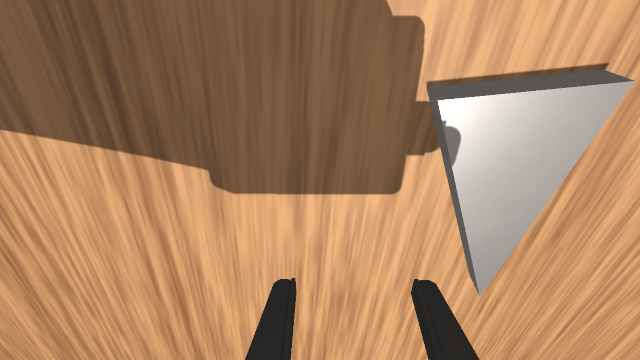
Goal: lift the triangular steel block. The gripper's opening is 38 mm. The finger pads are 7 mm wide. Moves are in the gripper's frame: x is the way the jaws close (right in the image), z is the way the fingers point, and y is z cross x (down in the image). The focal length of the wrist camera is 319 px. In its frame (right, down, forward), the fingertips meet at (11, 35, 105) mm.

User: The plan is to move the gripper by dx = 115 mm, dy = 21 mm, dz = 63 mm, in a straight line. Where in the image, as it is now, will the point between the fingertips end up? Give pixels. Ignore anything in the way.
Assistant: (561, 212)

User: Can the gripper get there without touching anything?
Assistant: No
